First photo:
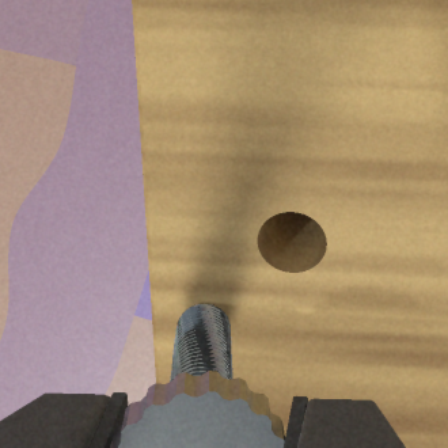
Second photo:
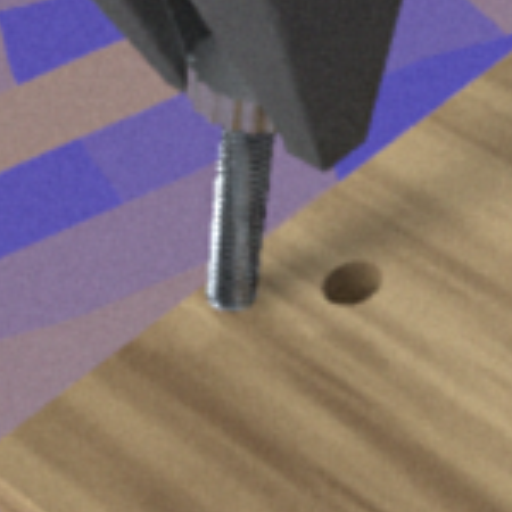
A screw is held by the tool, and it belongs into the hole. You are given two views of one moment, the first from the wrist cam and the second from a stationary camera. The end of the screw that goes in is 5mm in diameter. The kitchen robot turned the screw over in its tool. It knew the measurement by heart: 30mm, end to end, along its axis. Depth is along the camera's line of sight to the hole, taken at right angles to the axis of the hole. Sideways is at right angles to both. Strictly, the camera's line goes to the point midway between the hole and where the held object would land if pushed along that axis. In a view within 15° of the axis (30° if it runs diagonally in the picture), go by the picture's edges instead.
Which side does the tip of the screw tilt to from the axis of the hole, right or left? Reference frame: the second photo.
Left
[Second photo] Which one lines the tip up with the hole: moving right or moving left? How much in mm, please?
Right, 11.5 mm
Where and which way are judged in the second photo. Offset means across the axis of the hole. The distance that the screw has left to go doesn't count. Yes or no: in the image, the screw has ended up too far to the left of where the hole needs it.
Yes
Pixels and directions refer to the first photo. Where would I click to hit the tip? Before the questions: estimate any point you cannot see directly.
[203, 328]
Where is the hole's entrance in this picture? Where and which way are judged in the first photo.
[292, 242]
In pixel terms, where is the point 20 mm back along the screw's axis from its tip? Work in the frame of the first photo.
[200, 417]
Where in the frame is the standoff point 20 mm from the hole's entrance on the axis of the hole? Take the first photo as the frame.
[257, 381]
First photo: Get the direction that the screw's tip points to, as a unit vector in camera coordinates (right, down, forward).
[-0.19, -0.11, 0.98]
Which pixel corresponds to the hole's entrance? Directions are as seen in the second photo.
[352, 283]
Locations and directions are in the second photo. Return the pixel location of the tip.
[231, 296]
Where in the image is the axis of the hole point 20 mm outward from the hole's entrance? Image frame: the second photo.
[304, 139]
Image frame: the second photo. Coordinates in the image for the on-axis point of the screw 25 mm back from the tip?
[251, 104]
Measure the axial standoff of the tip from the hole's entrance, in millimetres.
0.9 mm
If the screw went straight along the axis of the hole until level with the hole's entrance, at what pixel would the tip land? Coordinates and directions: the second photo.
[233, 302]
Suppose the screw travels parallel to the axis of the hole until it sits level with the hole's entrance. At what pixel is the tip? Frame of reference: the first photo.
[205, 322]
